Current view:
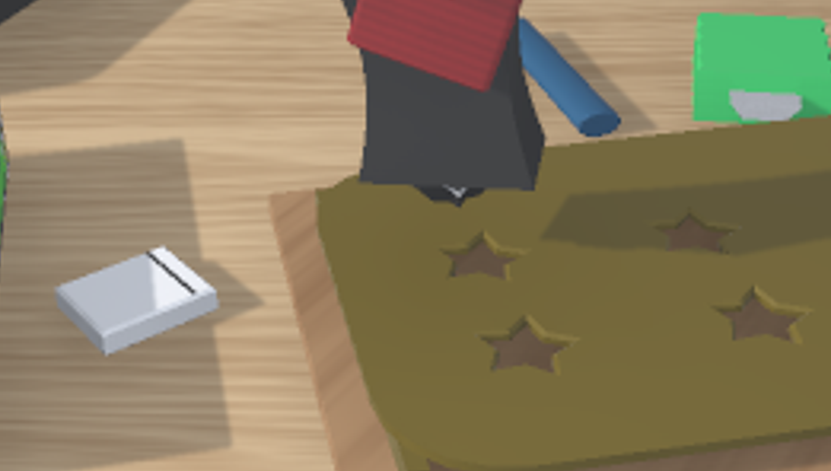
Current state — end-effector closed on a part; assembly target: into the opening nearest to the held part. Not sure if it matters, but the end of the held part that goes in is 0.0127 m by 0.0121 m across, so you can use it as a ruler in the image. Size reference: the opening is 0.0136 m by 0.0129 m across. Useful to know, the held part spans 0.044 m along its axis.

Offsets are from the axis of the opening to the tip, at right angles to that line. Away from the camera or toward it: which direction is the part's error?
Away from the camera.

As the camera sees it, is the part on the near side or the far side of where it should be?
the far side

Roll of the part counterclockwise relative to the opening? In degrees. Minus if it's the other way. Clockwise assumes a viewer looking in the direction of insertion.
-25

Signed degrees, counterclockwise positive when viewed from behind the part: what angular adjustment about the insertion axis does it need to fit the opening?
+25

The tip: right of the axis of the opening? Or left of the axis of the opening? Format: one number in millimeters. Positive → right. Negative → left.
-4

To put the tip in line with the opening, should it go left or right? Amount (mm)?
4 mm right

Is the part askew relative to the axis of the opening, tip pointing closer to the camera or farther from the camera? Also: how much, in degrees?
7° farther

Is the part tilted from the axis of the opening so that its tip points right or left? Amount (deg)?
5° right

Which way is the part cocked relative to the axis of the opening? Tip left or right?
right

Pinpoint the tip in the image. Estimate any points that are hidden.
[455, 194]

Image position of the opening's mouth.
[481, 256]

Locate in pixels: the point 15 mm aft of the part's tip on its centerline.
[447, 114]

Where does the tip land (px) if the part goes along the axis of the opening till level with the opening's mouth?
[455, 250]

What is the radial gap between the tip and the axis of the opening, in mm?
4
